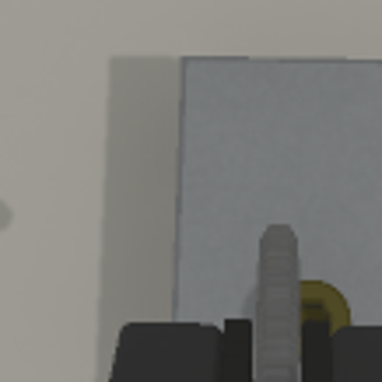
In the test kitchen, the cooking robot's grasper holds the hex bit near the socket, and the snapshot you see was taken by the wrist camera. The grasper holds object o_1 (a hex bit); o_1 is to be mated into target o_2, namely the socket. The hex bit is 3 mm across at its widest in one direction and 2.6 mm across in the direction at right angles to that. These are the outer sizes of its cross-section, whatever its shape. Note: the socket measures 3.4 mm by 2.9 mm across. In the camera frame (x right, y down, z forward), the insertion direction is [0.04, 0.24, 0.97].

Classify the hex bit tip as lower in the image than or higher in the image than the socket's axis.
higher
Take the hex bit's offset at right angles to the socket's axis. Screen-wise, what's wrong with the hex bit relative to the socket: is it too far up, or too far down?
It's too far up on the screen.
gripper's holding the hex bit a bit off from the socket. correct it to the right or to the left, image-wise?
to the right
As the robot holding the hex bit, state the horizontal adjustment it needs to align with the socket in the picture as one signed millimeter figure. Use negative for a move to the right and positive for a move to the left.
-2.0 mm
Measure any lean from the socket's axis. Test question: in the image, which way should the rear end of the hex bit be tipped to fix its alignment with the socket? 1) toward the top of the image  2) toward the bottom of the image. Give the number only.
1
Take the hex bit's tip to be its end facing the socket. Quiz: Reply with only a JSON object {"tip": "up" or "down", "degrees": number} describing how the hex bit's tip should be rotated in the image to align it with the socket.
{"tip": "down", "degrees": 26}
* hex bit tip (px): (279, 239)
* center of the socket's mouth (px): (311, 318)
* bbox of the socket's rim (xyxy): [292, 301, 329, 335]
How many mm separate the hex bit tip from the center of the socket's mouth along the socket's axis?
Can't tell exactly from nearly end-on: about 17 to 40 mm. A look from the side would help.
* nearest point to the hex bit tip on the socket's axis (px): (304, 275)
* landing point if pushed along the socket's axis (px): (288, 286)
